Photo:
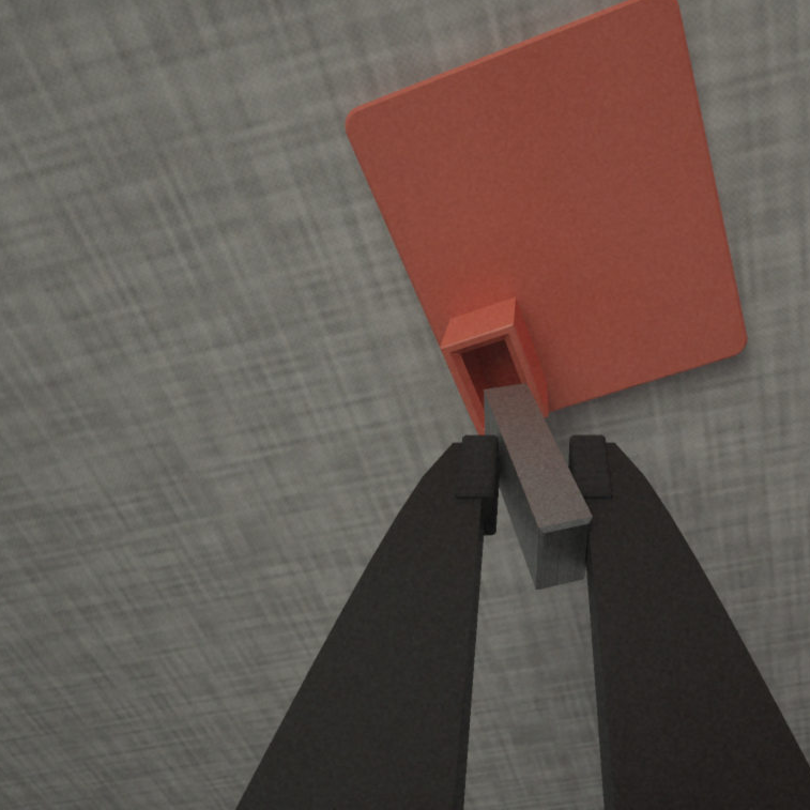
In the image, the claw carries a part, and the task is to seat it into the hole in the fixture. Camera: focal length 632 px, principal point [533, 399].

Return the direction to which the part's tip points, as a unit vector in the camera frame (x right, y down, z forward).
[-0.29, -0.59, 0.76]
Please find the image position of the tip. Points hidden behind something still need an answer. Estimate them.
[504, 414]
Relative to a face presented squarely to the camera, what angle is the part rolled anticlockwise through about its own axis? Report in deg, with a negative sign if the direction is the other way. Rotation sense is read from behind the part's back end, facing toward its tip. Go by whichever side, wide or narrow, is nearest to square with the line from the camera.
-17.5
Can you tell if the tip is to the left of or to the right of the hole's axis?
Right
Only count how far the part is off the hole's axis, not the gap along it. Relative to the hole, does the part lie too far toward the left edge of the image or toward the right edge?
It lies too far toward the right edge.
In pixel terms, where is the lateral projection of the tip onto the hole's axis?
[493, 400]
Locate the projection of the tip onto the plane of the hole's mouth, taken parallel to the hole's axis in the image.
[506, 396]
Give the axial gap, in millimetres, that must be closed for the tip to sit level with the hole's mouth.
10 mm
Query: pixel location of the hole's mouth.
[495, 383]
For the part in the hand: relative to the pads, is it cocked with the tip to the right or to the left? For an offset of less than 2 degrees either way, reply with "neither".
Left
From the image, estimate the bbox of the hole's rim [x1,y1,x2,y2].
[459, 341, 530, 422]
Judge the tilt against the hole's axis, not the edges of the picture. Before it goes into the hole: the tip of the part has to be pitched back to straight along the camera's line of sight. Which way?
Away from the lens
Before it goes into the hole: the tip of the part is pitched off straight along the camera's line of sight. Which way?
Toward the lens
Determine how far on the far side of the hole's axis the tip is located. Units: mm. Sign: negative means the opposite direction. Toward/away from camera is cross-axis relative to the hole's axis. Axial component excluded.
3
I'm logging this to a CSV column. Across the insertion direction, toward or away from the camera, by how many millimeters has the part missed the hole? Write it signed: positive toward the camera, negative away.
-3
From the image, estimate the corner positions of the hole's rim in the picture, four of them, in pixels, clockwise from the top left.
[459, 356], [504, 341], [530, 409], [487, 422]
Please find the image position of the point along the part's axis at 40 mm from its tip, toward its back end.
[558, 542]
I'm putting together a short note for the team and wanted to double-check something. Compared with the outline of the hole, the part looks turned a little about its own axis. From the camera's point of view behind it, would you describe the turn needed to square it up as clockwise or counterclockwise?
Counterclockwise
